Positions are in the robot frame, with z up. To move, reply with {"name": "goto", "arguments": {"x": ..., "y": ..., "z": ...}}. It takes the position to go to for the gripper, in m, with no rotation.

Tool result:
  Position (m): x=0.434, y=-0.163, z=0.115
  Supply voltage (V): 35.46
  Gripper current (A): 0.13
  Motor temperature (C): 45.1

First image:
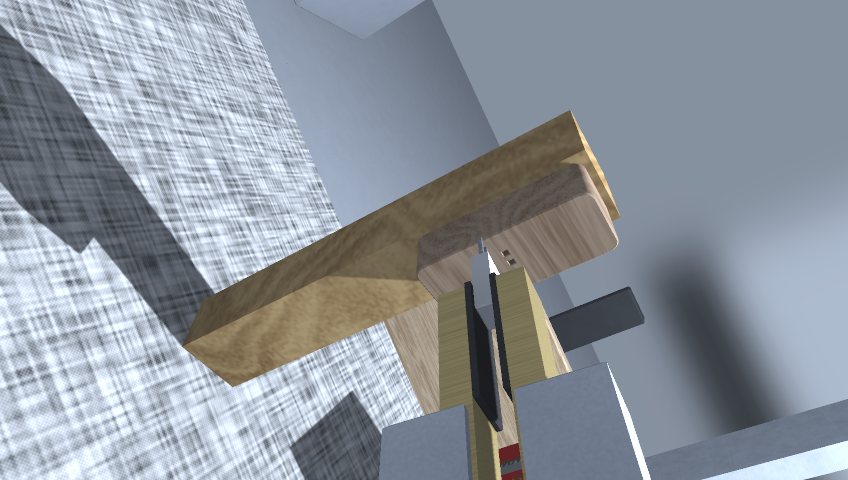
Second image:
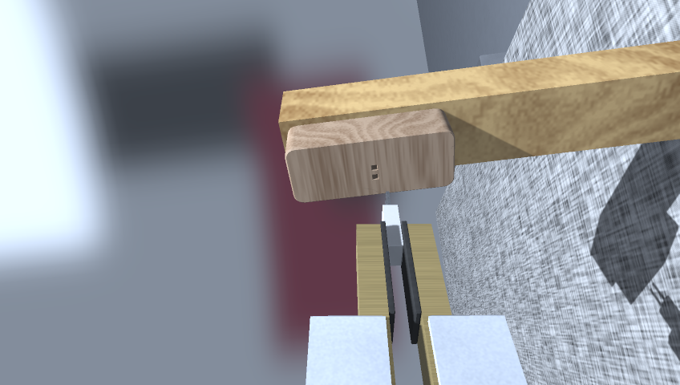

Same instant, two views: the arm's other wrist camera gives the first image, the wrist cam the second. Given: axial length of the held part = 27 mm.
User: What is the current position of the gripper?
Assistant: x=0.434, y=-0.163, z=0.115
